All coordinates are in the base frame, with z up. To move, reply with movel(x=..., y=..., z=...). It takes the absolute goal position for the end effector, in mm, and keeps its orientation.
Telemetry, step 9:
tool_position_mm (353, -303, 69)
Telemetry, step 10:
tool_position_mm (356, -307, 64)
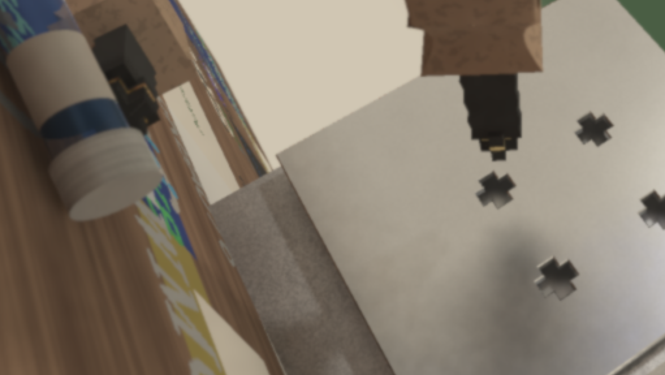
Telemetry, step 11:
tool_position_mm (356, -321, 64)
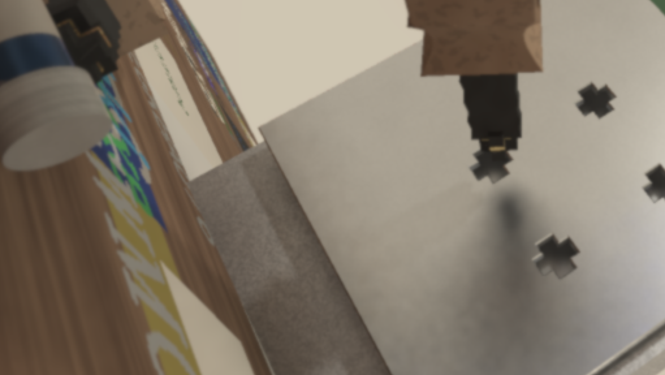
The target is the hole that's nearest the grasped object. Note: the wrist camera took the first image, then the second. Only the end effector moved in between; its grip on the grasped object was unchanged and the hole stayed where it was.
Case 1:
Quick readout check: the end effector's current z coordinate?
64 mm
